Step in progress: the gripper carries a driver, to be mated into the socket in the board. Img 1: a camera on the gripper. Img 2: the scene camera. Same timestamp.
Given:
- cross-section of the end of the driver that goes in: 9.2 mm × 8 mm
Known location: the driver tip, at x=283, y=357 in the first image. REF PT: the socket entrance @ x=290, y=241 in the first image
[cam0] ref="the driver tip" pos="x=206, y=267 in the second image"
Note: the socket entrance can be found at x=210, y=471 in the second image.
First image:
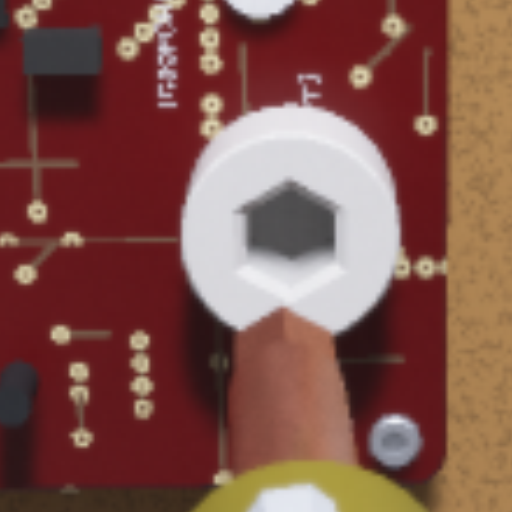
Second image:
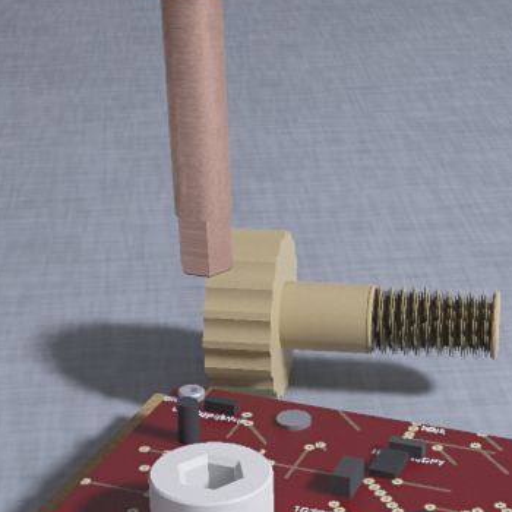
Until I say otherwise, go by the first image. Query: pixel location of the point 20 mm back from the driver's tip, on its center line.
x=291, y=440

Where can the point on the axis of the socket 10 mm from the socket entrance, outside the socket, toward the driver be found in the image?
x=288, y=270

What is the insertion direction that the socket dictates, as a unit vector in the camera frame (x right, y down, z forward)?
[0.03, -0.37, 0.93]

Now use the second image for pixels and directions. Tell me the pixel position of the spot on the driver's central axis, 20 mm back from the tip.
x=199, y=151

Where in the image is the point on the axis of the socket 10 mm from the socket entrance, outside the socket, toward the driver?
x=208, y=420

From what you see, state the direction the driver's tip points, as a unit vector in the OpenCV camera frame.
[0.04, 0.89, 0.45]

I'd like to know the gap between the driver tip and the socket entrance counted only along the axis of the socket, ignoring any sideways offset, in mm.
37.9 mm

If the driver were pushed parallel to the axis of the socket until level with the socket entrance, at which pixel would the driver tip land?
x=214, y=471

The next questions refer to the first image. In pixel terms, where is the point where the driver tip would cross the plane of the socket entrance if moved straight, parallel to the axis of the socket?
x=288, y=234

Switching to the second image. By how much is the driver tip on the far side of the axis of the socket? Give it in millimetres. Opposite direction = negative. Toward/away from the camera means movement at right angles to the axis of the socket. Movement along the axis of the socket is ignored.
-0.1

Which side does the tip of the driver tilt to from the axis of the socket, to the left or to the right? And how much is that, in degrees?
right, 1.0°

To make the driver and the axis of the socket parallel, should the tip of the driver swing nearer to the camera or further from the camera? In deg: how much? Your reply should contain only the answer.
nearer, 2.3°

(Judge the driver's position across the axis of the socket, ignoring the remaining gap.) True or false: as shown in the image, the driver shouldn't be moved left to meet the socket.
False

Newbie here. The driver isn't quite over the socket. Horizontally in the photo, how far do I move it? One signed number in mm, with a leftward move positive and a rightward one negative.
+0.7 mm
